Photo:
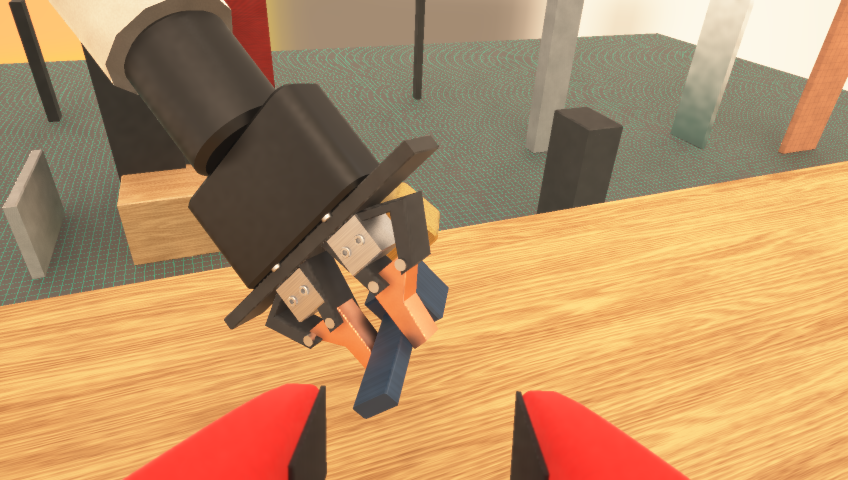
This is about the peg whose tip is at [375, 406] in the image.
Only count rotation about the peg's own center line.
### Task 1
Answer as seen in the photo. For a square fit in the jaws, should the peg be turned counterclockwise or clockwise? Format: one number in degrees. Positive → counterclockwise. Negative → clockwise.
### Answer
6
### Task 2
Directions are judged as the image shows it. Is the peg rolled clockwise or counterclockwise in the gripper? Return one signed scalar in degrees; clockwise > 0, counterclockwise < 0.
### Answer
6
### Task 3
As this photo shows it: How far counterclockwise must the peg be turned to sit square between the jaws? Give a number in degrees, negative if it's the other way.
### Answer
6
